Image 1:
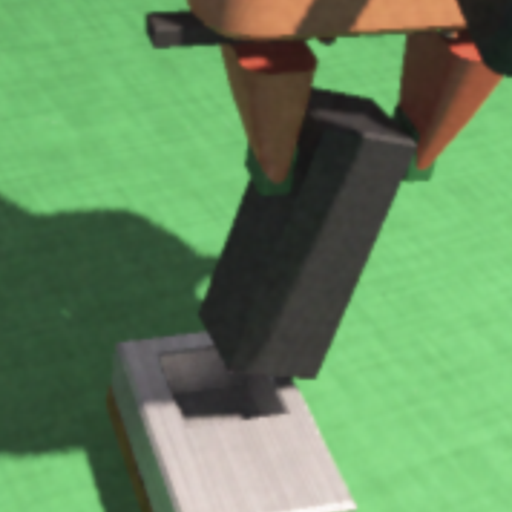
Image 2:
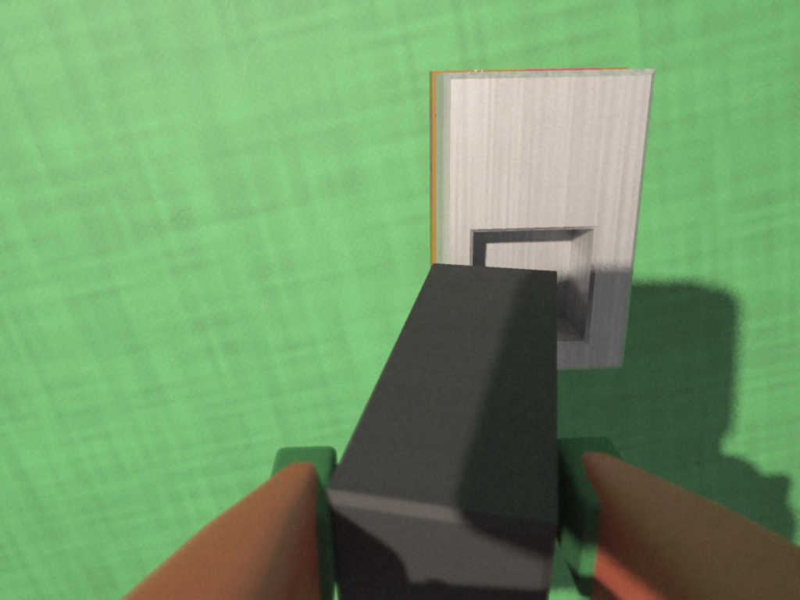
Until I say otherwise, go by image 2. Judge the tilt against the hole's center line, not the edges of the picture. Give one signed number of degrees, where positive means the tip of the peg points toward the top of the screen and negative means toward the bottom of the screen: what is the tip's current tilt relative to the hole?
6.8
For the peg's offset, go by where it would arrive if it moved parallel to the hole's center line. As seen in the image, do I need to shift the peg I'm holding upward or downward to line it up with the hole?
upward
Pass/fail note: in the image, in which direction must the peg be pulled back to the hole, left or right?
Right
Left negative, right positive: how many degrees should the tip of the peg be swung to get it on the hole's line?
-15.2°
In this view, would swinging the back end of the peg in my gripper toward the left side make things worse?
Yes
